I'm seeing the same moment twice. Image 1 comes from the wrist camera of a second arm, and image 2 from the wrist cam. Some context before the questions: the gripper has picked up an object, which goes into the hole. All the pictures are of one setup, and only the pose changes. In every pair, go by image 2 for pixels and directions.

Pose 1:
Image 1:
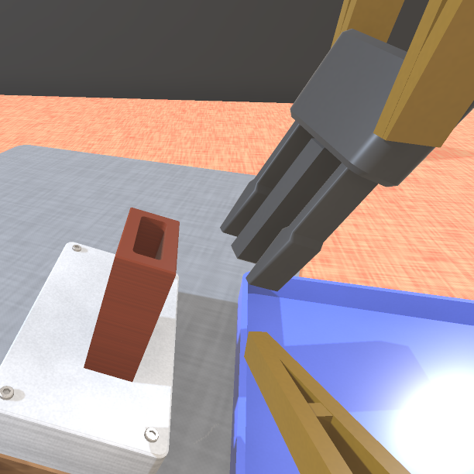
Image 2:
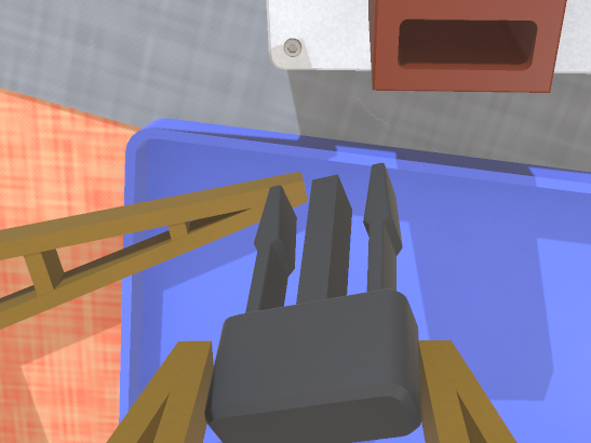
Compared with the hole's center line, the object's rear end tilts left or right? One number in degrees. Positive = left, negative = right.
4
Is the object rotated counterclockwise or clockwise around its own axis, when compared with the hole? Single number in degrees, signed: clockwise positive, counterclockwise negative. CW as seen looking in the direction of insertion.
-18
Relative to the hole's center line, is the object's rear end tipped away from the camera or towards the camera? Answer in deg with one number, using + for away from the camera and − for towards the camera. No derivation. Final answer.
10
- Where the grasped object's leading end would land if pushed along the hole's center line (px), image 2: [334, 154]
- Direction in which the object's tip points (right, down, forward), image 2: [0.05, -0.69, 0.72]

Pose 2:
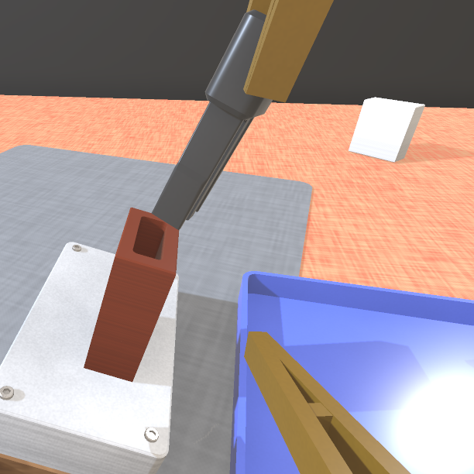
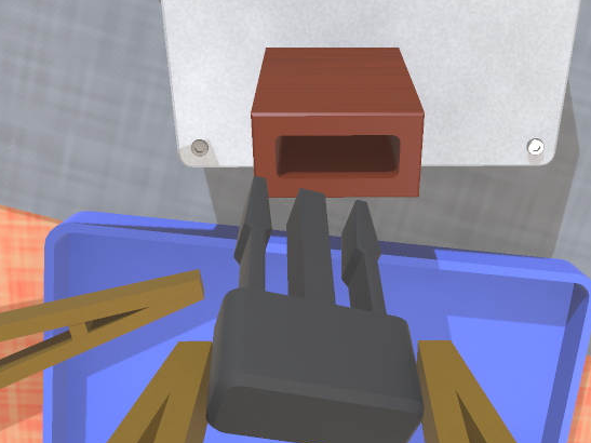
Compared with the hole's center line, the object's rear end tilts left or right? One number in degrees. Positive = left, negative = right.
-2
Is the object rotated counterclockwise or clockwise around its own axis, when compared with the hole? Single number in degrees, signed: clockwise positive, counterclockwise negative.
18
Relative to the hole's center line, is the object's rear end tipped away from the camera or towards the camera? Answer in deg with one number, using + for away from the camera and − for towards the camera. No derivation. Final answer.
9
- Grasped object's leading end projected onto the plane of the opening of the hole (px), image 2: [306, 177]
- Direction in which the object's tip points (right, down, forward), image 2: [-0.08, -0.62, 0.78]

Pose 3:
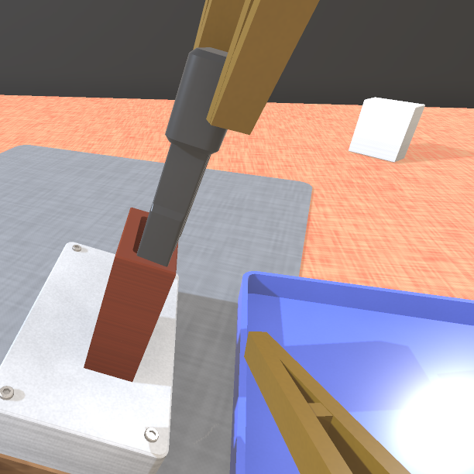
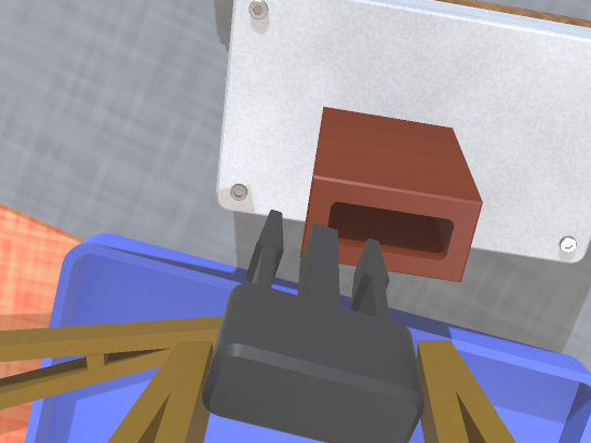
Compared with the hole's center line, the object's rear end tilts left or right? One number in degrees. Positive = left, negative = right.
-2
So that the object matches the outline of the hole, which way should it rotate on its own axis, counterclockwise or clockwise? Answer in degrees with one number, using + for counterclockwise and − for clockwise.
9
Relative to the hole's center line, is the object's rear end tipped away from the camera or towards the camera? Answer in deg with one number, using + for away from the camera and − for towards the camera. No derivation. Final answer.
0
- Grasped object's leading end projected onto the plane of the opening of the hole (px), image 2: [320, 231]
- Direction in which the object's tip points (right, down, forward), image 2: [-0.02, -0.43, 0.90]

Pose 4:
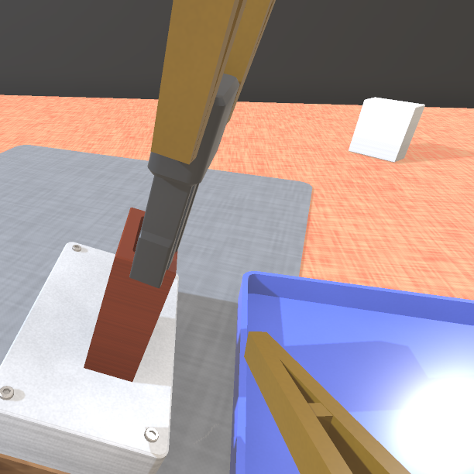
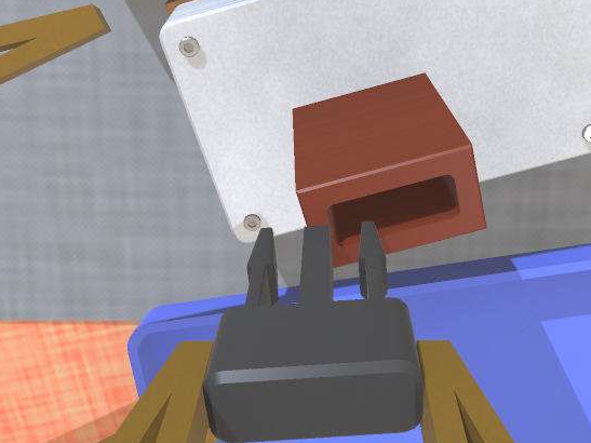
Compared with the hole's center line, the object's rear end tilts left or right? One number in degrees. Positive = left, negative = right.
3
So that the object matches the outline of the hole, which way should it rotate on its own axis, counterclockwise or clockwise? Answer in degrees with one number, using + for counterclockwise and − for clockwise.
11
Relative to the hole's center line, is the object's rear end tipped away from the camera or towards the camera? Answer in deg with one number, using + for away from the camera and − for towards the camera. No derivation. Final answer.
-3
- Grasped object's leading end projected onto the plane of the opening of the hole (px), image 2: [318, 242]
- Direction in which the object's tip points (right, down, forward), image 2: [-0.02, -0.43, 0.90]

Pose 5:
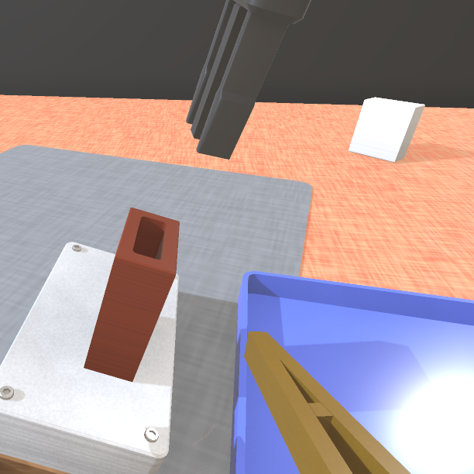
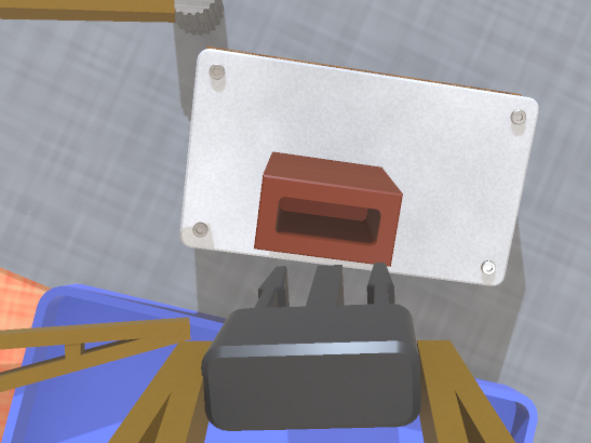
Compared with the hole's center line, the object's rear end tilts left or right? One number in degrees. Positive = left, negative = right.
5
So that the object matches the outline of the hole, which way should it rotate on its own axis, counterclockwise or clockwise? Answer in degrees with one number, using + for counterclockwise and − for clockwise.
-11
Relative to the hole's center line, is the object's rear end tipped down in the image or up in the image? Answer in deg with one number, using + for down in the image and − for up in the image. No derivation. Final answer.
-1
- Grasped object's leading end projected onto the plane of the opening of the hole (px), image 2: [326, 245]
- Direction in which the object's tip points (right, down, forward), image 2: [0.04, -0.22, 0.98]

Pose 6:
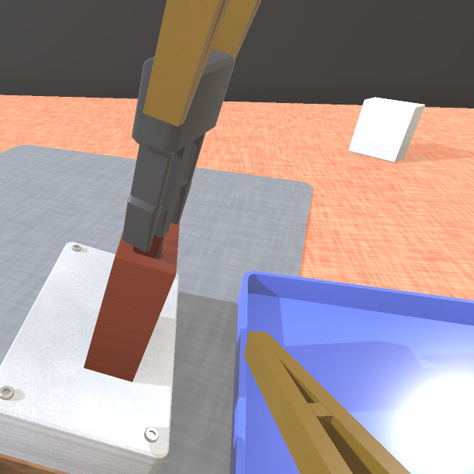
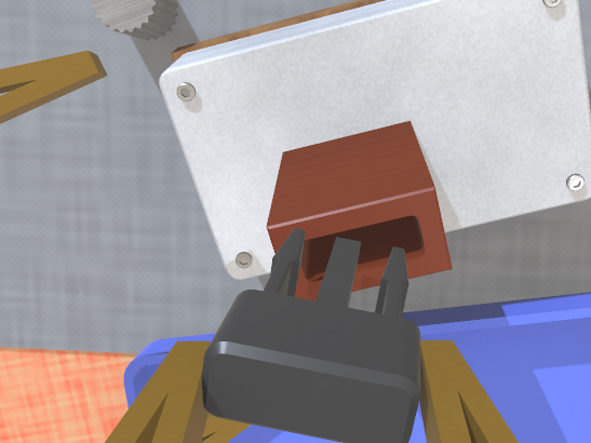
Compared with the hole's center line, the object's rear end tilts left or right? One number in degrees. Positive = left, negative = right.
7
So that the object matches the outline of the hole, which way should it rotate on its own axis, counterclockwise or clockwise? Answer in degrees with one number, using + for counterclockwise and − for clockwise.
23
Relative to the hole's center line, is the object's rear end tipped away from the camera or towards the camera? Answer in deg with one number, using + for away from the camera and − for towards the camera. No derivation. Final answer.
-3
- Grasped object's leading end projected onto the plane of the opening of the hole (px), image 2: [345, 250]
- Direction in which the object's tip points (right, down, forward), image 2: [0.11, -0.36, 0.93]
